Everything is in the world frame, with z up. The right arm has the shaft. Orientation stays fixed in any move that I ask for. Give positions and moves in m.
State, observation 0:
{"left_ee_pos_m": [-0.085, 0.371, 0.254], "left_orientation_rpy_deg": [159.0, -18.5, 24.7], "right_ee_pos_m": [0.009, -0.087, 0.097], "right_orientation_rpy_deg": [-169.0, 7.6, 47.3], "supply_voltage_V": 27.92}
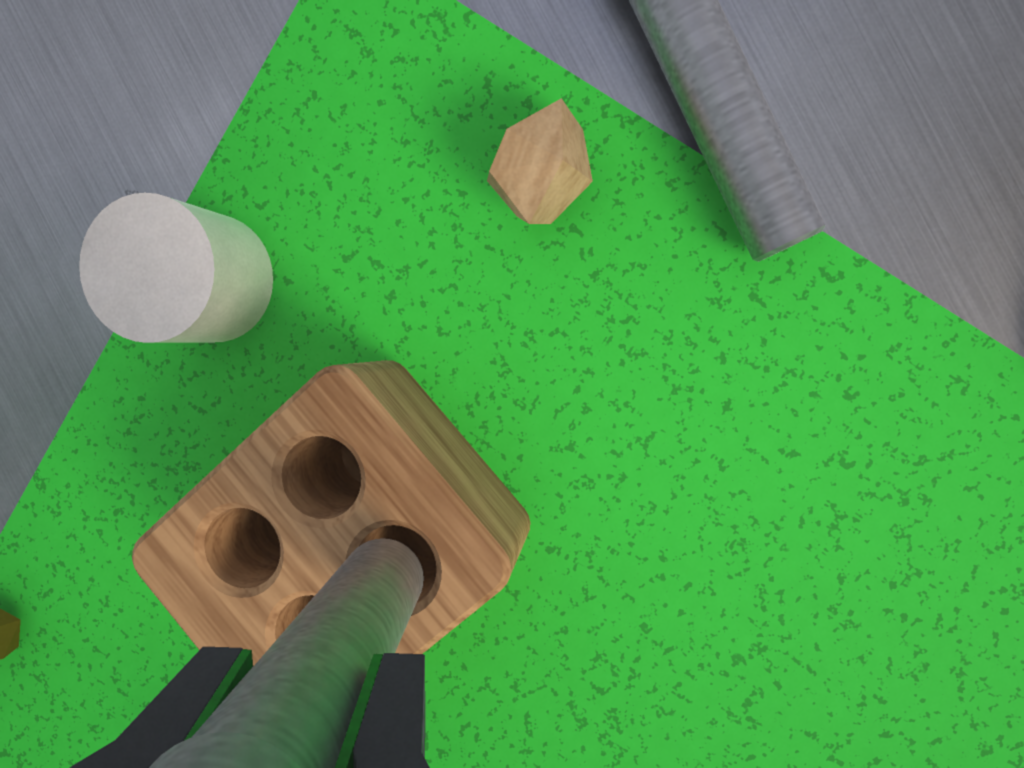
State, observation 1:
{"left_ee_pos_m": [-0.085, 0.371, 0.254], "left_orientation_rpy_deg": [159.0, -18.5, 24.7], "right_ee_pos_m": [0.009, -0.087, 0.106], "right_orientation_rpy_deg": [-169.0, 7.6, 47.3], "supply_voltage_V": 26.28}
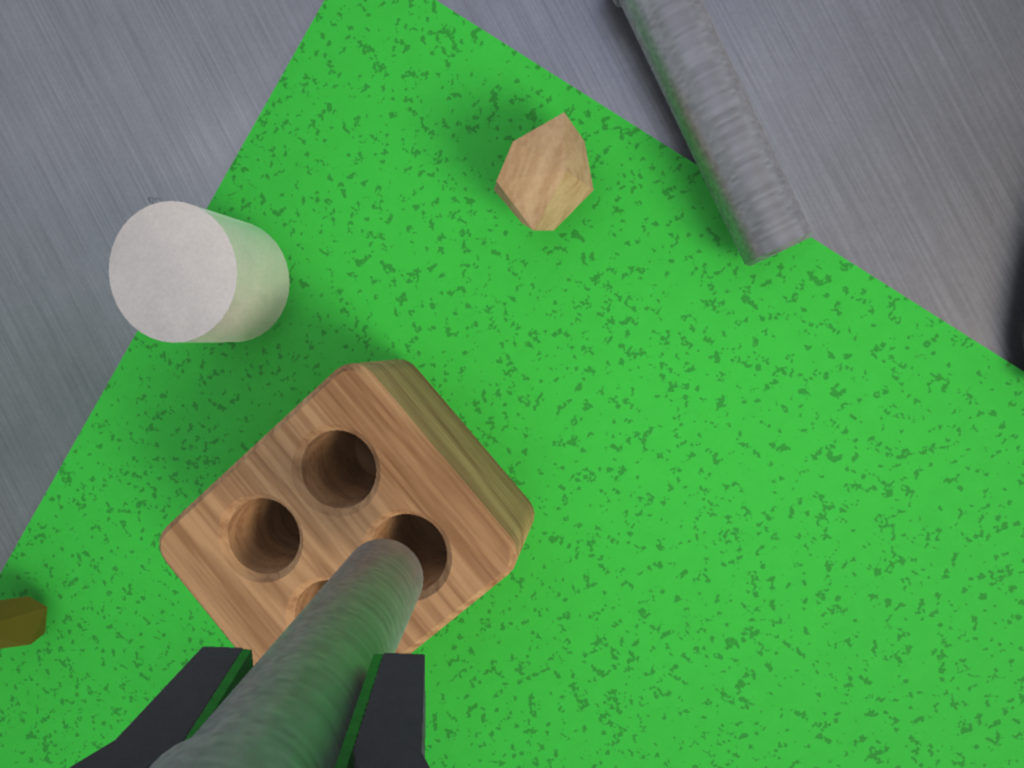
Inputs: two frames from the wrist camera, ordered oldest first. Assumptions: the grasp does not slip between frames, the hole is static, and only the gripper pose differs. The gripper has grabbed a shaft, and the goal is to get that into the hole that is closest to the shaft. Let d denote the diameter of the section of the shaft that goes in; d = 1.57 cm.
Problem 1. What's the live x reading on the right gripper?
0.009 m
